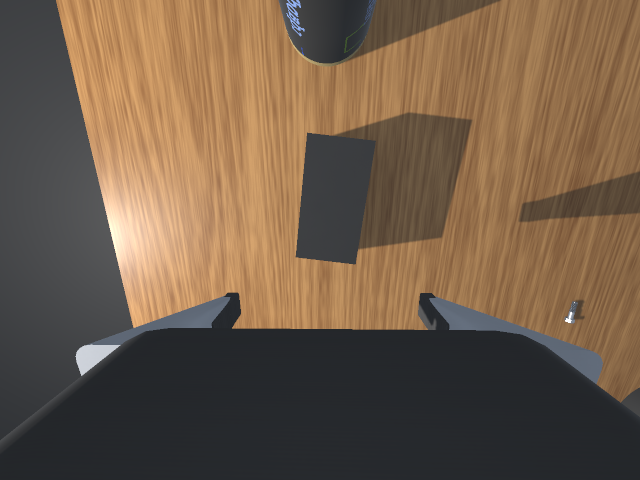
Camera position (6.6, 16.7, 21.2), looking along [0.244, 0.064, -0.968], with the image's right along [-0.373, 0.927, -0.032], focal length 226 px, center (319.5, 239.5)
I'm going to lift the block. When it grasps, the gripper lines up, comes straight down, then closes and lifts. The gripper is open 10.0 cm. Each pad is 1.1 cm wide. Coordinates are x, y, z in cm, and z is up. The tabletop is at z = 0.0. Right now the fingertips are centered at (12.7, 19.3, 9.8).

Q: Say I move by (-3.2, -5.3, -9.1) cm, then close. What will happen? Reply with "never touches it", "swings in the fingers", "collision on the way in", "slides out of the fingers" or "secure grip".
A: collision on the way in

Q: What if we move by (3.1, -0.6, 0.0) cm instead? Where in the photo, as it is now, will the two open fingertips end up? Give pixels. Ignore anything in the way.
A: (216, 342) and (384, 344)

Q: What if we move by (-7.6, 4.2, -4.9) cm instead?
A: (352, 198) and (497, 197)

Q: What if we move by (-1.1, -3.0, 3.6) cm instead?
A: (143, 302) and (398, 303)

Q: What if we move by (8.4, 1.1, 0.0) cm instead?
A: (219, 413) and (371, 416)
